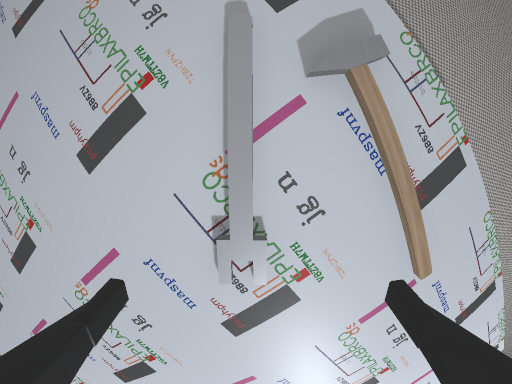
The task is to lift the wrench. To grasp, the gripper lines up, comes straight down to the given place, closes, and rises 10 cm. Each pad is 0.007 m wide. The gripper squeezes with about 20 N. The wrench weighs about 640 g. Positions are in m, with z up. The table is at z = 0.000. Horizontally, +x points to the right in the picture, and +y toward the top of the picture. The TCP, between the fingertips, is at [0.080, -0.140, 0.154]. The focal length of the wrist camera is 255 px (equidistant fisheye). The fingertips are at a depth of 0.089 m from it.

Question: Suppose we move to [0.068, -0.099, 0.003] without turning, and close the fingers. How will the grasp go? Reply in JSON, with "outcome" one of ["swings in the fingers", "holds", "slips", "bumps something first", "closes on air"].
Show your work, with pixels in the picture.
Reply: Open fingertips: [186, 157] and [302, 157]
Their height above the table: 0.003 m
Way in: clear.
The fingers overlap it by 0.009 m from their tips.
Width at the pads: 0.021 m
Once gripped, the pads press on it head-on.
Weight: about 640 g
Center of mass: [240, 166], 0.009 m horizontally from the middle of where it's gripped
The pads can hold that.
Answer: {"outcome": "holds"}

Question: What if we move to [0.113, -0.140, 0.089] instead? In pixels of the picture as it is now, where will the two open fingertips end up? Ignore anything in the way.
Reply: [223, 235] and [386, 232]

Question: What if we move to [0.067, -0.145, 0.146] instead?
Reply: [112, 285] and [349, 292]

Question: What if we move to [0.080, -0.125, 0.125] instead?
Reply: [147, 232] and [366, 233]

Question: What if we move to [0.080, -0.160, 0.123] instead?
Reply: [159, 290] and [354, 290]

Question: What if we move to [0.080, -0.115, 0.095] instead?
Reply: [165, 196] and [348, 197]

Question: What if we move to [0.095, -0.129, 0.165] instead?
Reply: [143, 286] and [436, 277]

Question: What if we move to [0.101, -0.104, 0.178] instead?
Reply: [129, 232] and [484, 225]
